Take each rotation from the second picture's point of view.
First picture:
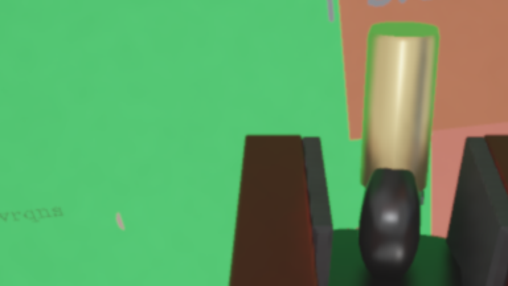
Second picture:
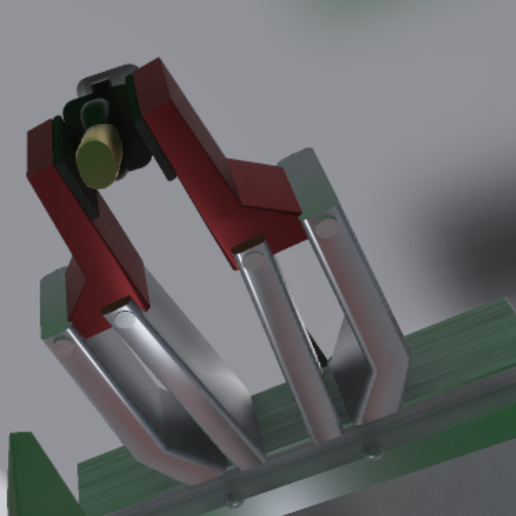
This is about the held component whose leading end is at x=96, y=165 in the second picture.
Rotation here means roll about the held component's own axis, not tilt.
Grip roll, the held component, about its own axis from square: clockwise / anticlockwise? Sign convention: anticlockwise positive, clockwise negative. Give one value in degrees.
-12
